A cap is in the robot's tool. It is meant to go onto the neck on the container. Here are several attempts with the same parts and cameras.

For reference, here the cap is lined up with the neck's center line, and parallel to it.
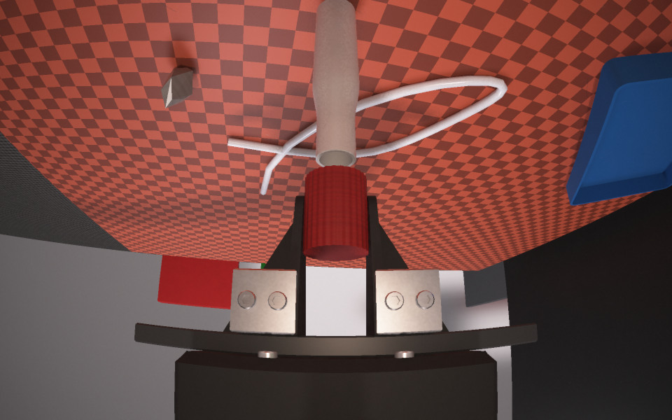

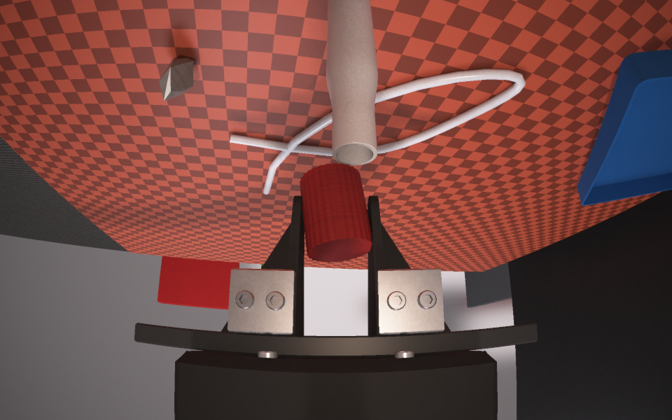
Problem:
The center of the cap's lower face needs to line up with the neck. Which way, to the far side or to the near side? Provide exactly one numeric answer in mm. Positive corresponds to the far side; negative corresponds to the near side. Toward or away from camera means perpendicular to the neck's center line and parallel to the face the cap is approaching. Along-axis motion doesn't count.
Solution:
-12
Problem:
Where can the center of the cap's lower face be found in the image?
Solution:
(330, 180)

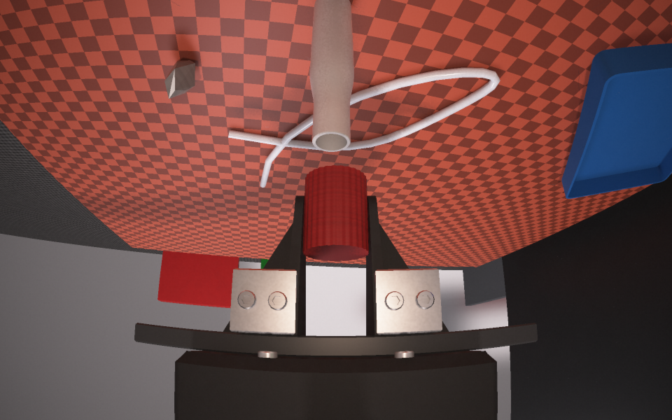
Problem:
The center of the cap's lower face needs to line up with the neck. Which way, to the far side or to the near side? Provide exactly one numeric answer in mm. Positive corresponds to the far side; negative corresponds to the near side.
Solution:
3
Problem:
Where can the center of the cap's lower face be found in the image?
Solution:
(335, 179)

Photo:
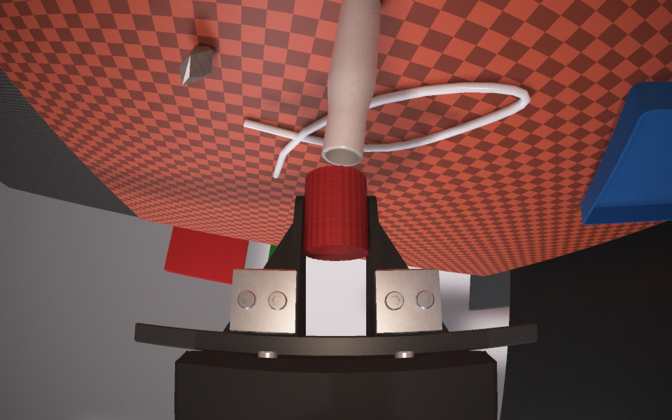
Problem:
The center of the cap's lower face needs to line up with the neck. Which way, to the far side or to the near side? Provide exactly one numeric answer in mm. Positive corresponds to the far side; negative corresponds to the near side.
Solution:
-2
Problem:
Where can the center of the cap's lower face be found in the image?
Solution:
(335, 179)

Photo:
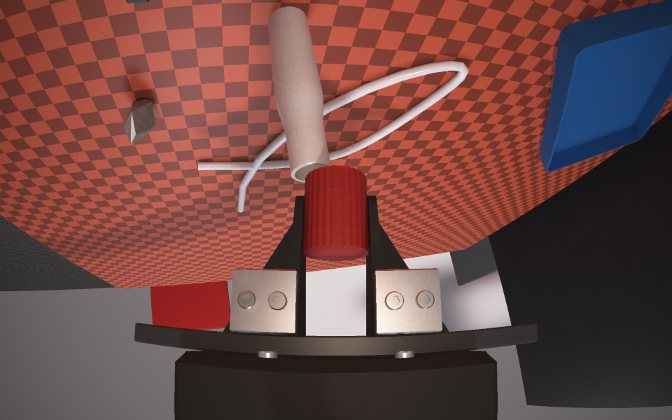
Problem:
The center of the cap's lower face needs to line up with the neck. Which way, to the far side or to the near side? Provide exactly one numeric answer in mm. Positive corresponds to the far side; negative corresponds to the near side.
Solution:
0
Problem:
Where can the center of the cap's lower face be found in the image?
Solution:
(335, 179)

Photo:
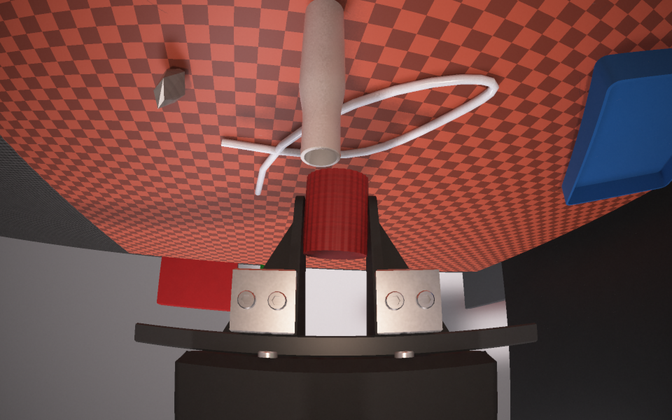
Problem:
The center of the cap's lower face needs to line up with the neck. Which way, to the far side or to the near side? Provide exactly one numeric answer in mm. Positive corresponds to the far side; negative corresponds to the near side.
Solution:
1
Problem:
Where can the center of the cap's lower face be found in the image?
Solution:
(337, 179)

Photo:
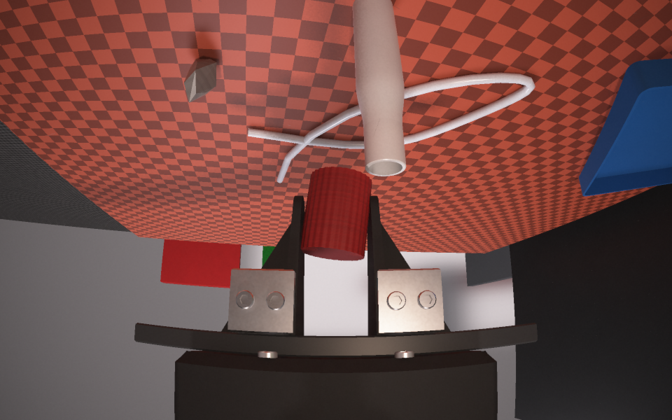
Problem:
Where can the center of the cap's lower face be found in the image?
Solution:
(341, 179)

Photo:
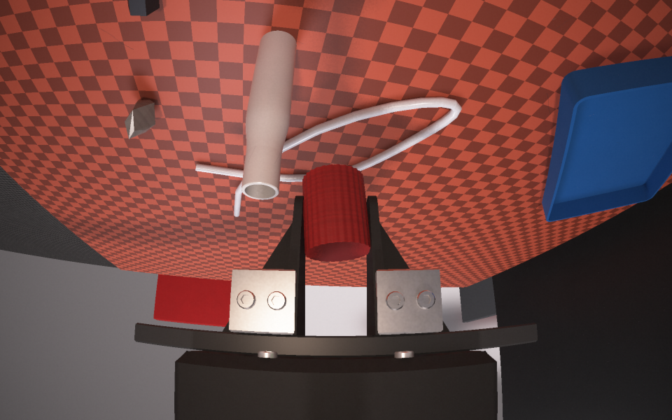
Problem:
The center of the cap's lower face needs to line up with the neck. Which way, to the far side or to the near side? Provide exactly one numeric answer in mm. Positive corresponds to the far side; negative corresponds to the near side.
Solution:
12
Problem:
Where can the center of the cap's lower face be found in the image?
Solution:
(332, 180)
